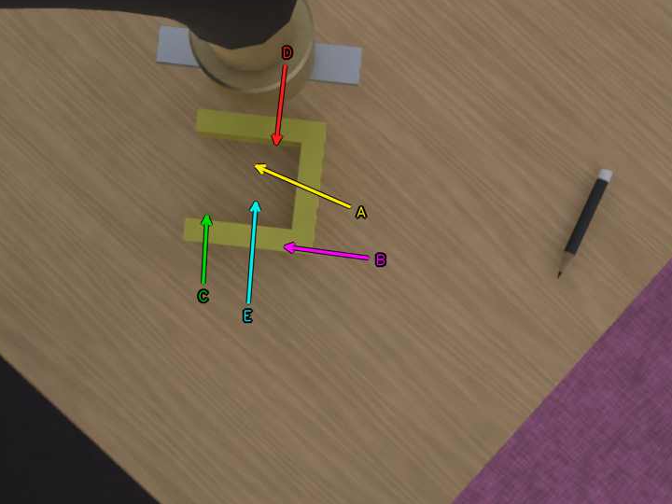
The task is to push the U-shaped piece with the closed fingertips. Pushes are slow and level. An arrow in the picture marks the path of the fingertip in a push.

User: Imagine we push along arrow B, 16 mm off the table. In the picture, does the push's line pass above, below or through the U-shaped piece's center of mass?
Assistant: Below it

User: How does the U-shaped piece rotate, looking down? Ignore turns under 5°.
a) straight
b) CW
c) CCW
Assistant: b
